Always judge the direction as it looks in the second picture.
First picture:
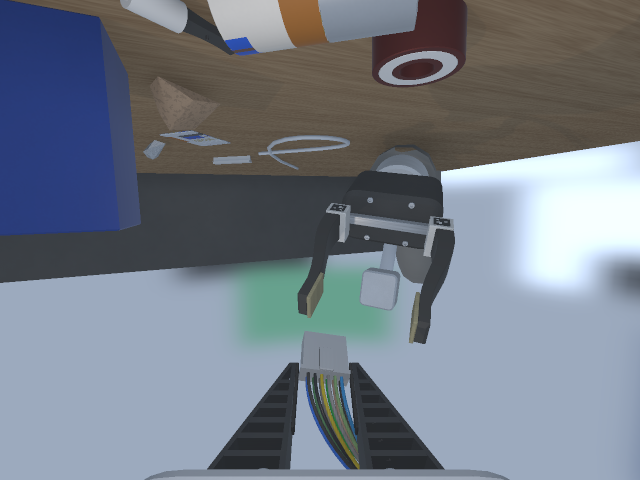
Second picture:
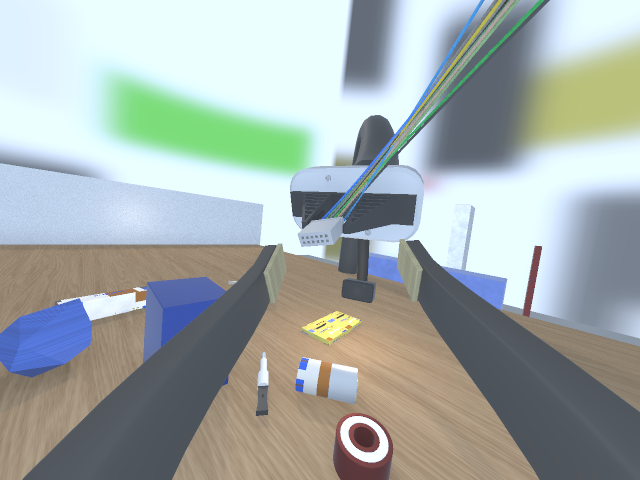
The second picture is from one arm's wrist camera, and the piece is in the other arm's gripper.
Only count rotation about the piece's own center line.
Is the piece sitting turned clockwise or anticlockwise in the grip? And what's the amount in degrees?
11.4 degrees anticlockwise
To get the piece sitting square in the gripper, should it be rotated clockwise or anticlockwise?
Clockwise
